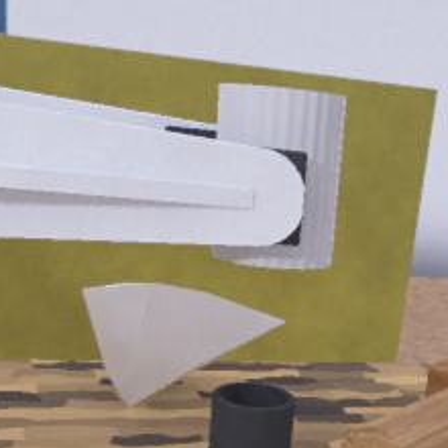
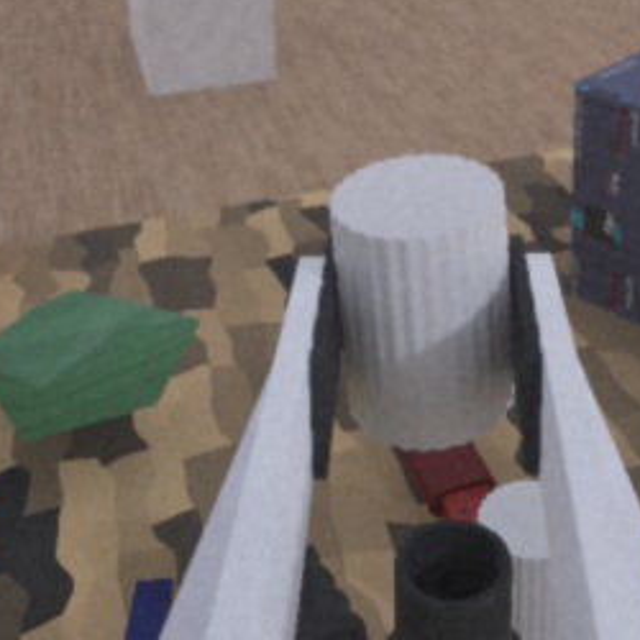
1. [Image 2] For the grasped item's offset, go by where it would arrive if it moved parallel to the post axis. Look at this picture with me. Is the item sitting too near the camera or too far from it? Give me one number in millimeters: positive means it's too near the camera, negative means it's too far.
-0.7 mm
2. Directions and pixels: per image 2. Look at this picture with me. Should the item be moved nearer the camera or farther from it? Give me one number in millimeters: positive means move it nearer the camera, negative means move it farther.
+0.7 mm
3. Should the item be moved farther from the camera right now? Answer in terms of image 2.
No
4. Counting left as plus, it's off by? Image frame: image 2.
2.8 mm
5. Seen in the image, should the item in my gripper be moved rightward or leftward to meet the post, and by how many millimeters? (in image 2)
Rightward, 2.8 mm
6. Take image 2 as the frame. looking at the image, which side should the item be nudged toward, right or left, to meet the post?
right
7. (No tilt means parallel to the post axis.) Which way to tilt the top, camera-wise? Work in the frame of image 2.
Away from the camera.
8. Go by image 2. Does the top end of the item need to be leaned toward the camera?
No
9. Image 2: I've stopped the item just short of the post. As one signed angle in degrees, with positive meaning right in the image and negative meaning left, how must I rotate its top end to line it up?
3.7°
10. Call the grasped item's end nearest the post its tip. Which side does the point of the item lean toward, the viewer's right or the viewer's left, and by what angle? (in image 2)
The viewer's right, 3.7°
